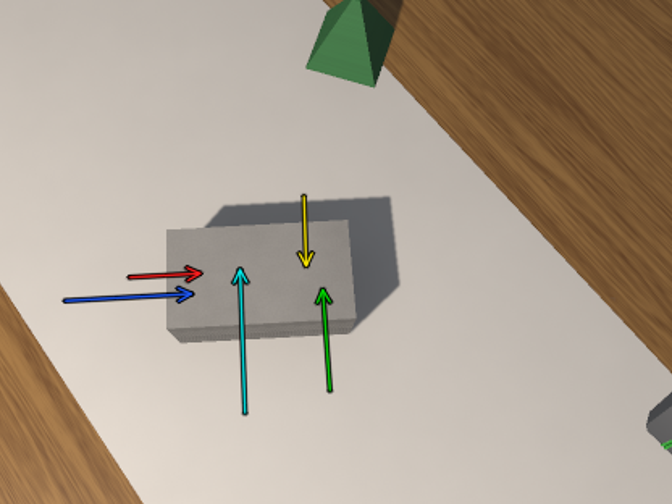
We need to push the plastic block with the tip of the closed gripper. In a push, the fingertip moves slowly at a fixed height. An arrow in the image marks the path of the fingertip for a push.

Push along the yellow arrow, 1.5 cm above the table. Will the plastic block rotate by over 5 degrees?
Yes
